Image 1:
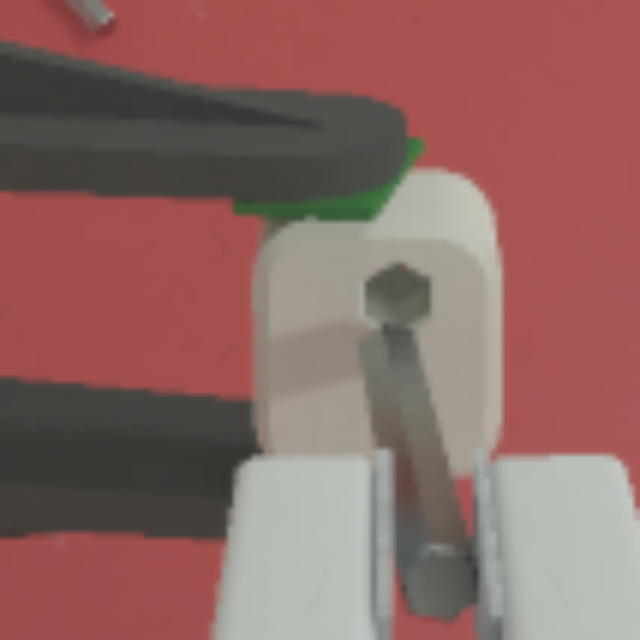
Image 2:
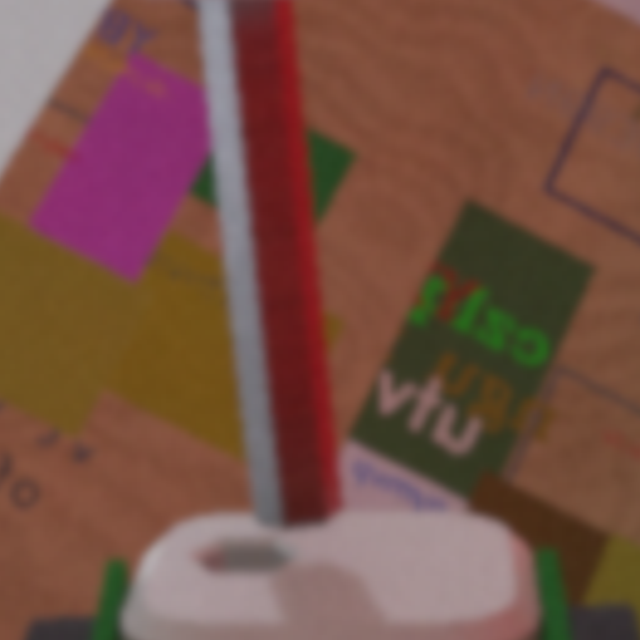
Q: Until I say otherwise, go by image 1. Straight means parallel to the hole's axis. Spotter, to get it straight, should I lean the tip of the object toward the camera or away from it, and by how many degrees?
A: Toward the camera, 5.0°

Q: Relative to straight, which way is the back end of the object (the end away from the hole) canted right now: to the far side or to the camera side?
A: Camera side

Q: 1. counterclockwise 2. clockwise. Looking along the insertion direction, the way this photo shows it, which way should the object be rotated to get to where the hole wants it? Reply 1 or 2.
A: 2

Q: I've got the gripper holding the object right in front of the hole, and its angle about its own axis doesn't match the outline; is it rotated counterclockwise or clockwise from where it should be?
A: It's rotated 12.8° counterclockwise from where it should be.

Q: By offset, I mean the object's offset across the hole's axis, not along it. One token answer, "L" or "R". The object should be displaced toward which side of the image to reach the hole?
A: R

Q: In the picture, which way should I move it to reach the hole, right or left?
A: right

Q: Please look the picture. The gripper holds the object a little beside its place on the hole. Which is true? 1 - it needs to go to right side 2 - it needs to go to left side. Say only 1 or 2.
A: 1

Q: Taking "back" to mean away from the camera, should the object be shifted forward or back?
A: forward

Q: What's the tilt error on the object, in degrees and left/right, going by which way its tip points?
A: 4.2° left
